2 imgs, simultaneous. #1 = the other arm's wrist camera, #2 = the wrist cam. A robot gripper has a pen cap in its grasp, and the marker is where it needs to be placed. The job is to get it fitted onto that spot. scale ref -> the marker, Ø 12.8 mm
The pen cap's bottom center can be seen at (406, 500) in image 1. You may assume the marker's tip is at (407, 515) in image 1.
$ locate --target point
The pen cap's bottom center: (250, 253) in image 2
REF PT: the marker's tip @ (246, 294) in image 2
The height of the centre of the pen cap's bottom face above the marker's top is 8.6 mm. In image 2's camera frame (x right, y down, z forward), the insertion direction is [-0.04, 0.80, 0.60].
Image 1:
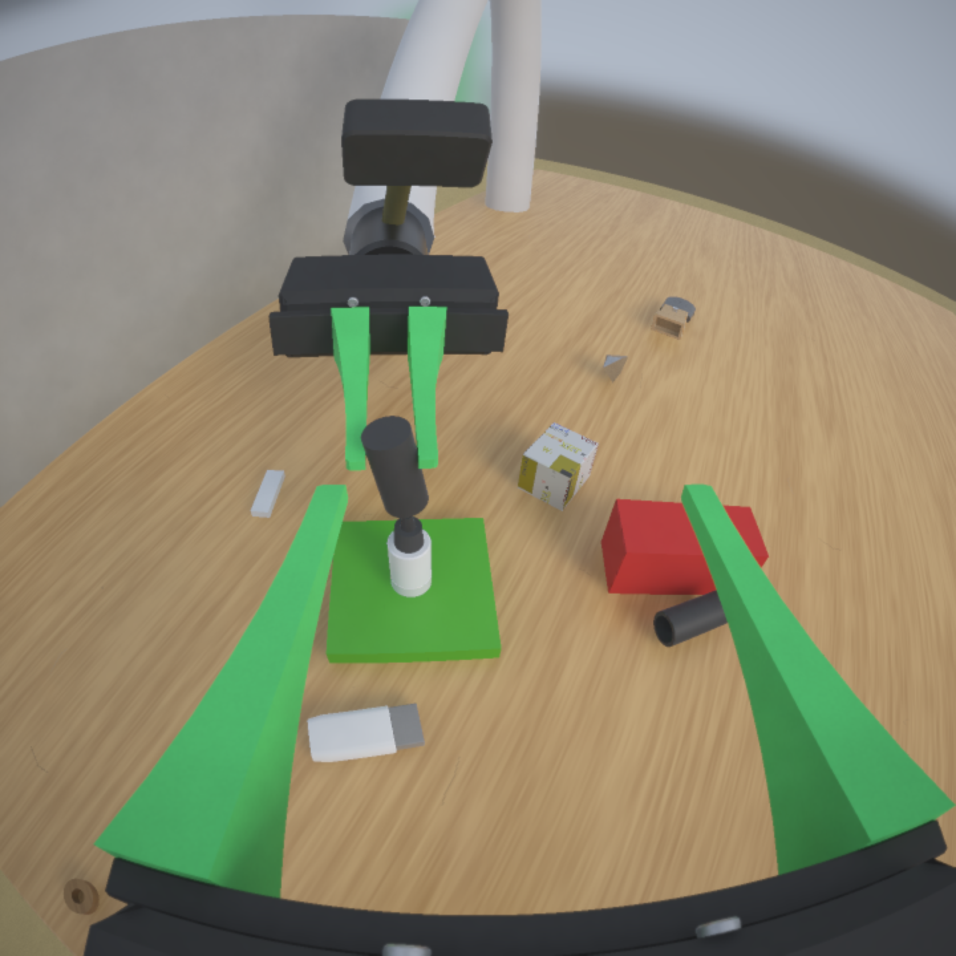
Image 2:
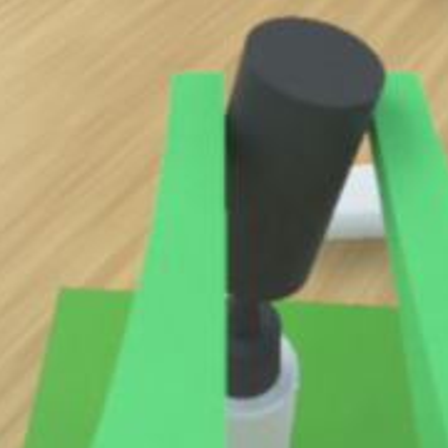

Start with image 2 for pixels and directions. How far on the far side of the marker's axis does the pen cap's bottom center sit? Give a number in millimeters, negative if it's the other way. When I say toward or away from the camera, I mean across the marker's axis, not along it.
0
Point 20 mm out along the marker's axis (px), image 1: (405, 479)
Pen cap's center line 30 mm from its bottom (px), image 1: (389, 443)
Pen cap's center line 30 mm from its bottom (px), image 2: (304, 92)
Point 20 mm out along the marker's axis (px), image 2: (254, 197)
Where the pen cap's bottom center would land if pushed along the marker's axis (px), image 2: (247, 293)
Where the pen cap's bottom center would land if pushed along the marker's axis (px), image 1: (407, 515)
